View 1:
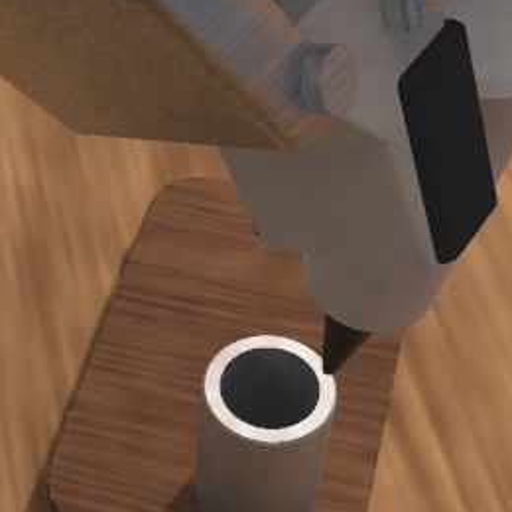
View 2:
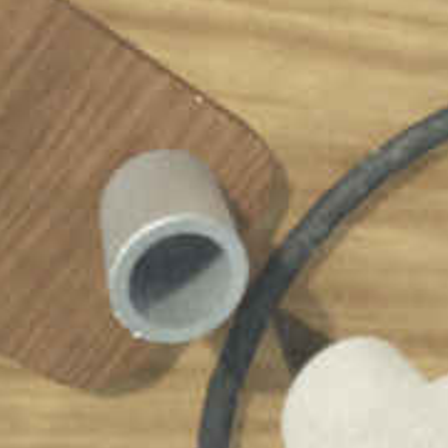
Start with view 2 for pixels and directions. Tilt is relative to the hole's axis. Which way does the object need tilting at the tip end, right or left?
Right

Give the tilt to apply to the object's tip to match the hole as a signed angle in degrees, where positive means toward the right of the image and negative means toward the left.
+9°

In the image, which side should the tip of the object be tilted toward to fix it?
Right

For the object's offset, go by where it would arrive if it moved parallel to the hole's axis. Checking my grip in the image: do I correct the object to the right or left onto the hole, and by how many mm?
Left, 10.2 mm
